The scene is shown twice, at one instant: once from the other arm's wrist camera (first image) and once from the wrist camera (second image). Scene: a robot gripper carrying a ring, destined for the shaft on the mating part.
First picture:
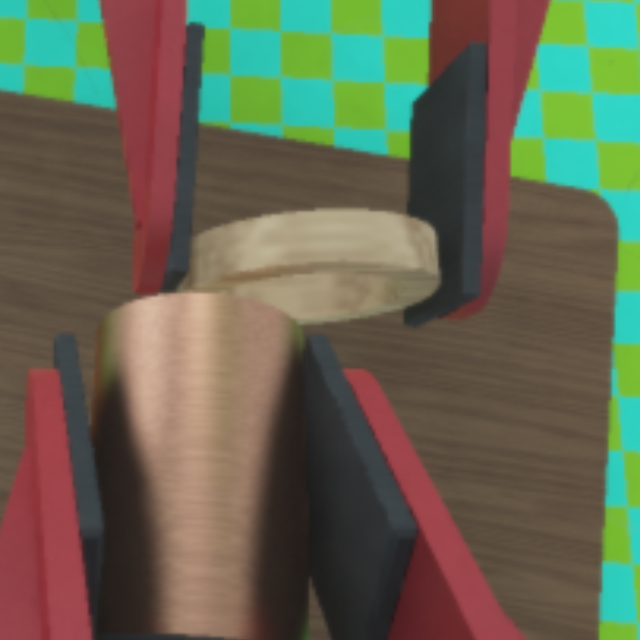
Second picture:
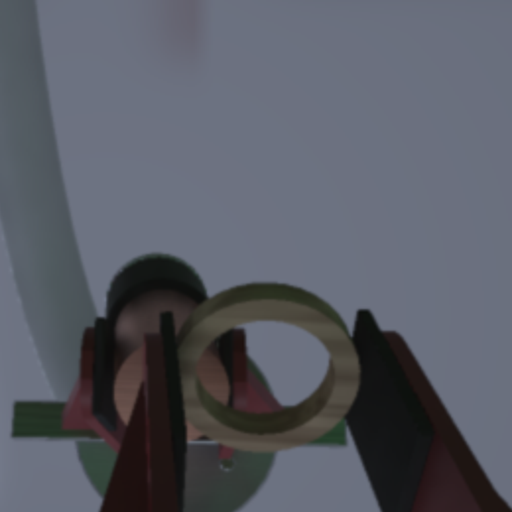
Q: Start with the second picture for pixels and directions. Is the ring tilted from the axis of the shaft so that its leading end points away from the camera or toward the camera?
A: toward
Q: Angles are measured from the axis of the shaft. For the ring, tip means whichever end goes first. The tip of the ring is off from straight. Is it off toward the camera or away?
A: toward
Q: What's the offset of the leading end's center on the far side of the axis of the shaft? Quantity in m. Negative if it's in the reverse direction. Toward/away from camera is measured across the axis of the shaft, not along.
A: -0.0061
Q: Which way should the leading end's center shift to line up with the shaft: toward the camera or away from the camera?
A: away
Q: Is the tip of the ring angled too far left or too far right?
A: Too far right
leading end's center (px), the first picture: (305, 297)
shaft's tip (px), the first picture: (197, 338)
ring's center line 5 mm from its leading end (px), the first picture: (302, 257)
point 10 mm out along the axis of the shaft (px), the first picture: (199, 257)
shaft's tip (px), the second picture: (171, 392)
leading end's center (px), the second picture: (261, 360)
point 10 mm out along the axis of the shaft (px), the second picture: (175, 415)
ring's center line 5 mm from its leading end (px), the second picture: (263, 376)
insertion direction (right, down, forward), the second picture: [0.02, -0.30, 0.95]
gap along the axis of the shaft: 0.0118 m
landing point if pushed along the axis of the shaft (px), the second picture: (249, 337)
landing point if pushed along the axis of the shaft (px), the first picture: (306, 387)
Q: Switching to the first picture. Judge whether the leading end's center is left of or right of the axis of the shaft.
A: right
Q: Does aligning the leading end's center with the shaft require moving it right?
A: no
